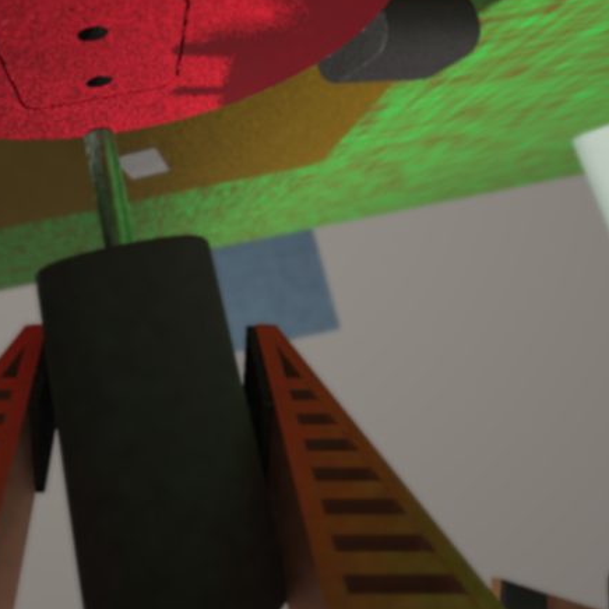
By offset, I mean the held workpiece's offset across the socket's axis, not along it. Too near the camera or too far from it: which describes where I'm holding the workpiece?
Too far from it.
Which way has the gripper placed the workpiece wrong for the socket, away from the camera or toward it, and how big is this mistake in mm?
Away from the camera, 2 mm.
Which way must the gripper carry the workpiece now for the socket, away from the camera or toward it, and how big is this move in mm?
Toward the camera, 2 mm.
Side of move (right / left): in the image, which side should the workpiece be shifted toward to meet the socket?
Right
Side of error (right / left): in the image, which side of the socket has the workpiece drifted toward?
Left
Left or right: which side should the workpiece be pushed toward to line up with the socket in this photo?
right
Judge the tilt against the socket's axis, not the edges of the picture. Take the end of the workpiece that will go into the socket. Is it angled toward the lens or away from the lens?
Away from the lens
